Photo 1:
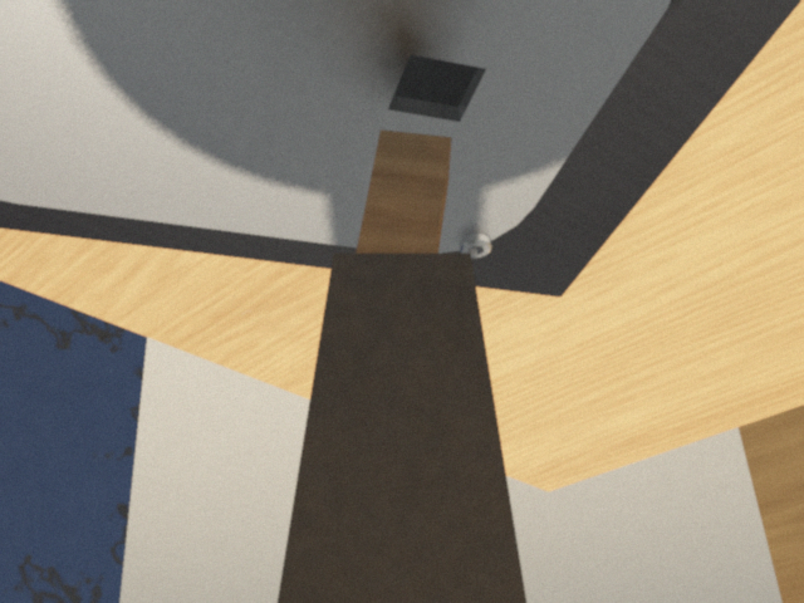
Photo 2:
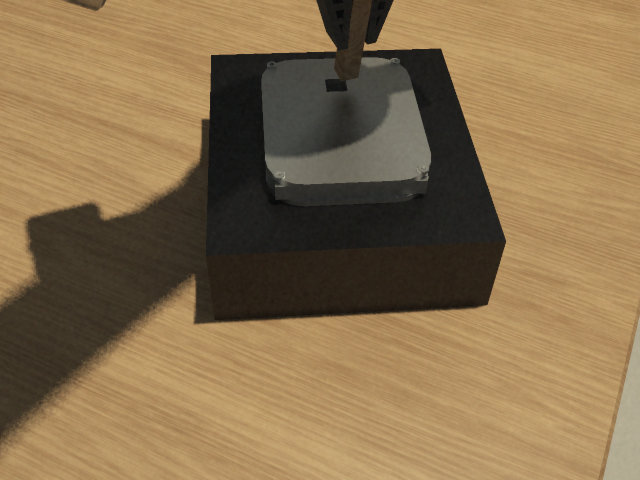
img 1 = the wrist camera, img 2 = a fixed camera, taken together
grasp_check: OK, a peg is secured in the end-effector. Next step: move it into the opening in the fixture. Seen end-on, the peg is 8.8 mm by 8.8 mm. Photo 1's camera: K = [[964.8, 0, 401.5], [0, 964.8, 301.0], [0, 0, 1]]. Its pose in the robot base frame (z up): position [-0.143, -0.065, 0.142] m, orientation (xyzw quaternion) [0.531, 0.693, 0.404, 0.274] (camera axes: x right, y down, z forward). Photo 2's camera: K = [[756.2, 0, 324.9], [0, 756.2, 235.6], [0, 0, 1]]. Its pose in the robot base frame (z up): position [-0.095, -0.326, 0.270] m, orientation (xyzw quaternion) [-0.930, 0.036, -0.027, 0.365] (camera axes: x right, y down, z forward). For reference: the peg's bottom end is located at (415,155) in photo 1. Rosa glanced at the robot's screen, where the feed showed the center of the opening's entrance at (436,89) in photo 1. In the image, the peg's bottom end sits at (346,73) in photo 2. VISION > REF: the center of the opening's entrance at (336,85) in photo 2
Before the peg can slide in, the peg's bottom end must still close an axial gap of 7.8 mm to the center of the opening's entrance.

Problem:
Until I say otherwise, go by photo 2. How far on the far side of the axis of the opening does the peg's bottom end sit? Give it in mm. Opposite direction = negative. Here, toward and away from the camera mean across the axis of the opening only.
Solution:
-1.3

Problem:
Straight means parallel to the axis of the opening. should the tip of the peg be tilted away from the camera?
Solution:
no

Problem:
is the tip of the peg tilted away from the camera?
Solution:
yes

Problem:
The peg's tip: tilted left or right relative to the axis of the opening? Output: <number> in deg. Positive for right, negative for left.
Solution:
-4.4

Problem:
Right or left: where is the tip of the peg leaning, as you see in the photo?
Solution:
left

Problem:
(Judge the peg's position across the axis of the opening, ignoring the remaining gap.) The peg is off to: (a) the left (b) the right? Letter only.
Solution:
b

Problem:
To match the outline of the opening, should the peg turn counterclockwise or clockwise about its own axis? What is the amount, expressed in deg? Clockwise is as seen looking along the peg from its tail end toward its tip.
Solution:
Clockwise, 16.6°

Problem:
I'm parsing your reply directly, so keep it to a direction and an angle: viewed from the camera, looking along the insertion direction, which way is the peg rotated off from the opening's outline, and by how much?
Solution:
counterclockwise 16.6°

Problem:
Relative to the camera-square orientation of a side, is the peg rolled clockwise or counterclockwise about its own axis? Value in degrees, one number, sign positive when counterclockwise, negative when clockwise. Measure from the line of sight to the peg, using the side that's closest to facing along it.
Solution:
28.5
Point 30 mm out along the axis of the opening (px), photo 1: (454,288)
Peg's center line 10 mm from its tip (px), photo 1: (404,219)
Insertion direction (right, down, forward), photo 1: [-0.05, -0.85, 0.52]
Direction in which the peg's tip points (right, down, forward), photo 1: [0.14, -0.84, 0.52]
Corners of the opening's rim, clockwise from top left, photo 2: (324,79), (345,78), (347,91), (326,91)
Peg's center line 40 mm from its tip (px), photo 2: (357,5)
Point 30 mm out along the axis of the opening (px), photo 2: (338,29)
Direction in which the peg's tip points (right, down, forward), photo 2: [-0.09, 0.54, 0.83]
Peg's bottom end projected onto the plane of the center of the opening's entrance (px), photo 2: (345,87)
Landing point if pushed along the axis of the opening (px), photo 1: (412,109)
